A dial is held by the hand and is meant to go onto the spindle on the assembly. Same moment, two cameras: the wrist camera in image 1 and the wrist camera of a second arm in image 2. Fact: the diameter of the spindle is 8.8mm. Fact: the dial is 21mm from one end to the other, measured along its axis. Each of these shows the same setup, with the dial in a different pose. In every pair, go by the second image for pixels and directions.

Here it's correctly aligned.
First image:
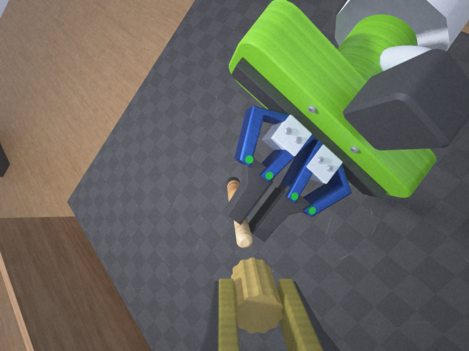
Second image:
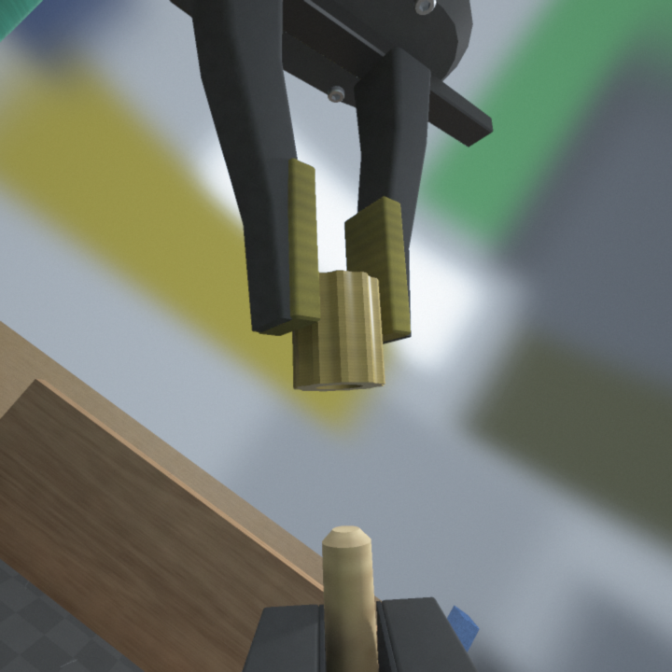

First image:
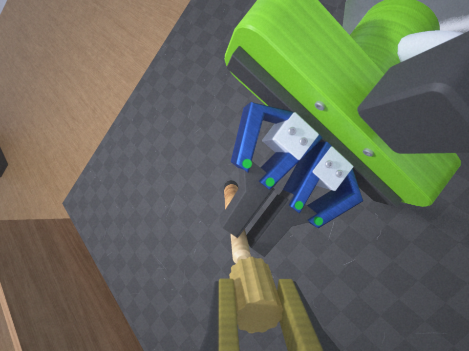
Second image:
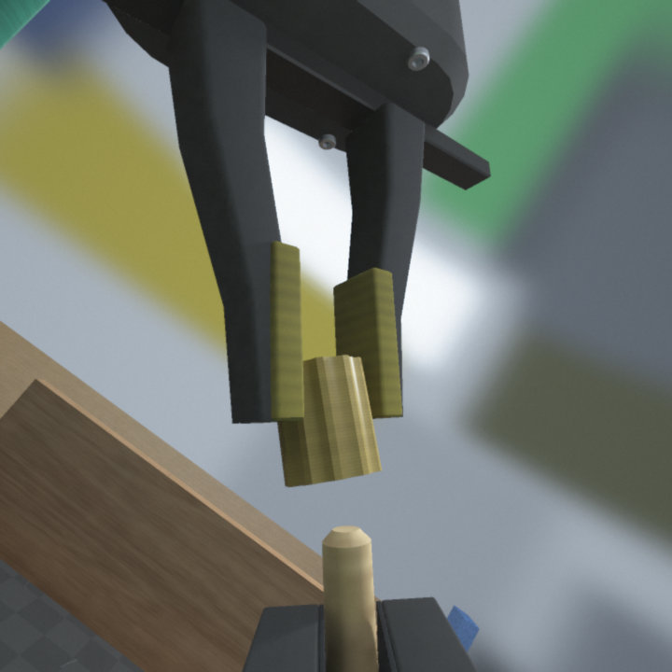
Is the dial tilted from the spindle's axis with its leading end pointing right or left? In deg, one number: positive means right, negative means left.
7

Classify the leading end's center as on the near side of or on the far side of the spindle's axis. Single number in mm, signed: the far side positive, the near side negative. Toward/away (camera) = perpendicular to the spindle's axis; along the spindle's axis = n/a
-1.6

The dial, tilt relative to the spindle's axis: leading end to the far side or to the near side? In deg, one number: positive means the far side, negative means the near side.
-4
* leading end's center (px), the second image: [334, 478]
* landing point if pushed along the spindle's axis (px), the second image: [336, 531]

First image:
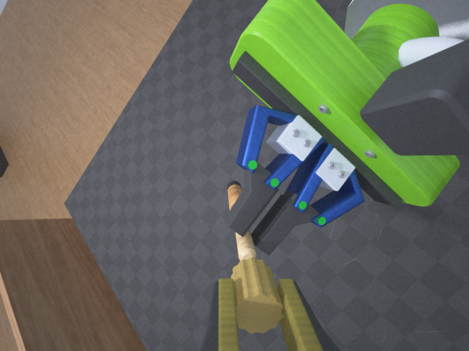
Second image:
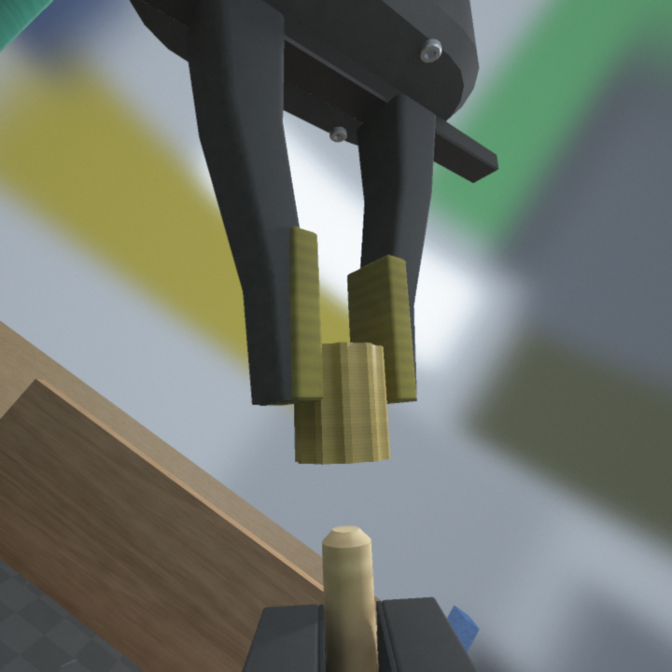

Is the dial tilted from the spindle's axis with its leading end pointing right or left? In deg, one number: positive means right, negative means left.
0

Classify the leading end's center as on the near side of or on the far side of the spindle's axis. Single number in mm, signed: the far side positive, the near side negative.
0.0

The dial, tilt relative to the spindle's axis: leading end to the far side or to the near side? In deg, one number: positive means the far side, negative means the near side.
0
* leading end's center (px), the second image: [342, 459]
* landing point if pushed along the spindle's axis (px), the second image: [346, 528]

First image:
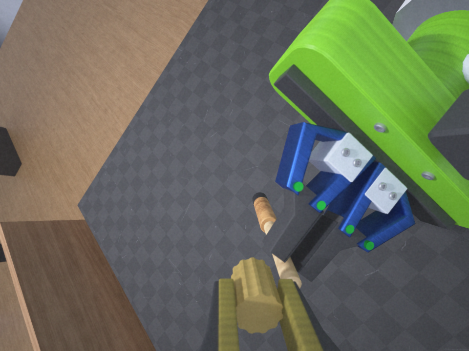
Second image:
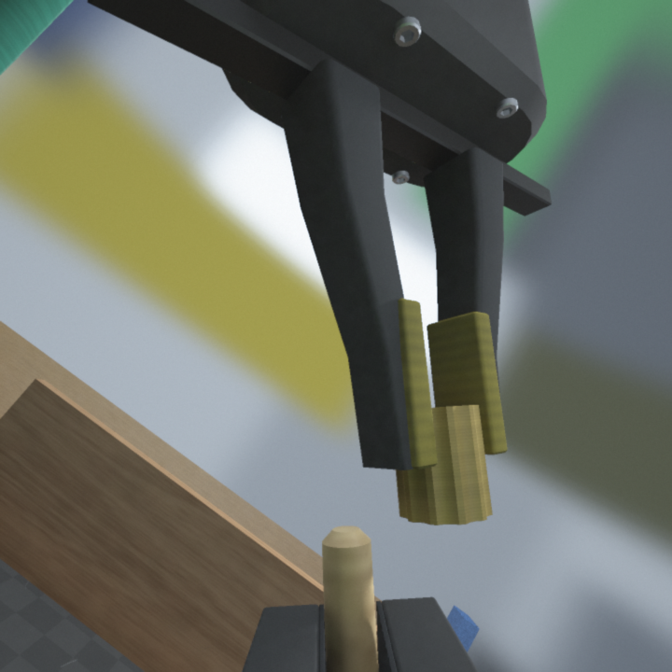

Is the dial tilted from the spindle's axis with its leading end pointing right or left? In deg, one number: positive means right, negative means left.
1

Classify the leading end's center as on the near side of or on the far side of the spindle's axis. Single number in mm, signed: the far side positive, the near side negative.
9.4

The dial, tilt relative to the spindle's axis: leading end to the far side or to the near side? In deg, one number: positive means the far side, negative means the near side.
1
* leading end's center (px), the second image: [444, 513]
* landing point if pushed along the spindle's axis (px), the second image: [445, 515]

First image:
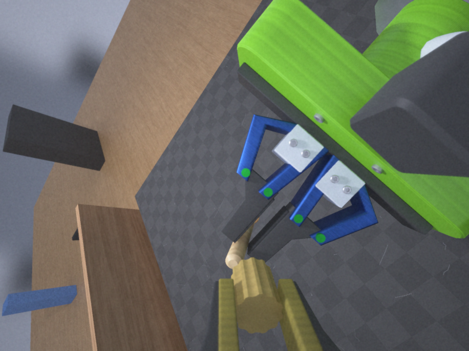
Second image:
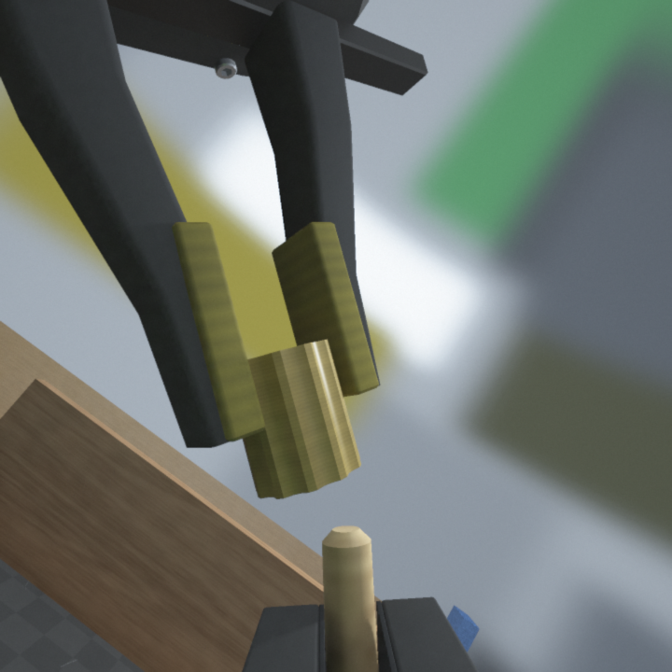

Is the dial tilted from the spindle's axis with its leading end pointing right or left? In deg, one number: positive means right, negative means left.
13

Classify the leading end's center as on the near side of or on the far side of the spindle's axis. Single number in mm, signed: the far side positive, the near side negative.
-9.4

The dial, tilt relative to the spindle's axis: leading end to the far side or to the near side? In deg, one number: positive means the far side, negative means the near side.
9
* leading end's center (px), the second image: [309, 475]
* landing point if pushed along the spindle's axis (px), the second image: [311, 545]

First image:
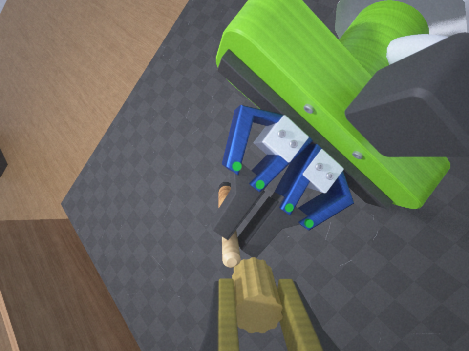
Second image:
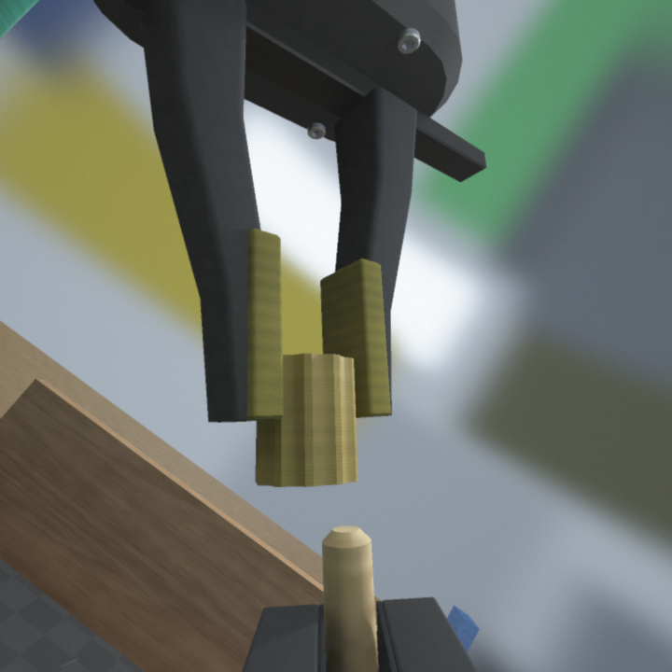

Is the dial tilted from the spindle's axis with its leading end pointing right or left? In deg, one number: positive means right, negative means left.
-1

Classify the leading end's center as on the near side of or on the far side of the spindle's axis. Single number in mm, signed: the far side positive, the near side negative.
-5.4

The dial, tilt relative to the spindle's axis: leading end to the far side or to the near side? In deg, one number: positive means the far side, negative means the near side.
-1
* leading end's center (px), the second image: [307, 481]
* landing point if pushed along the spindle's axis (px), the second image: [308, 538]
